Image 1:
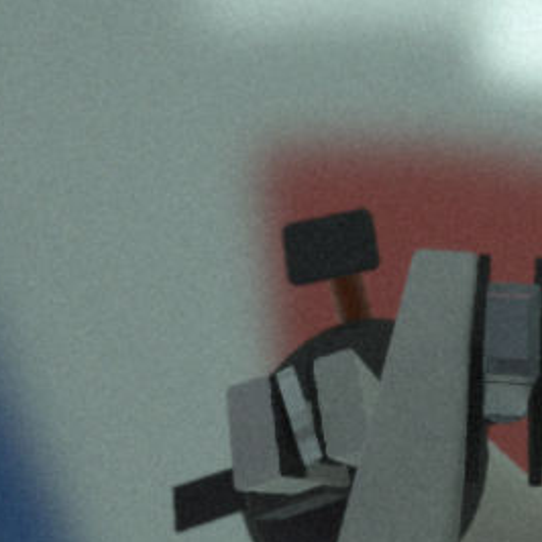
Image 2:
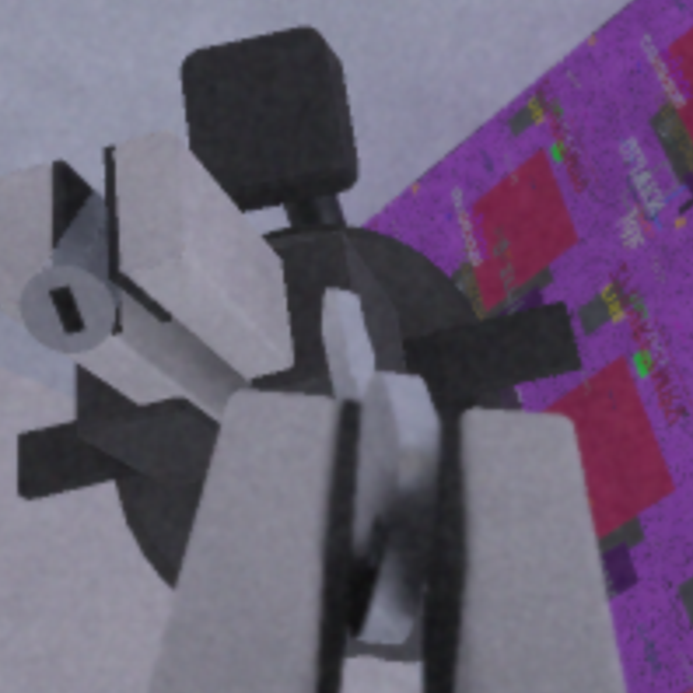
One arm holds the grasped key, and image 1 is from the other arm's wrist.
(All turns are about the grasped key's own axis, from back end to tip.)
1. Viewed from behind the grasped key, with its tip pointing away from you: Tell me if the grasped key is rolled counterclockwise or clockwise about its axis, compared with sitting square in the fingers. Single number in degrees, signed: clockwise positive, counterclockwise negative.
9
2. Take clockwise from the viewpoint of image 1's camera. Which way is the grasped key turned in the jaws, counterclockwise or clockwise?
counterclockwise
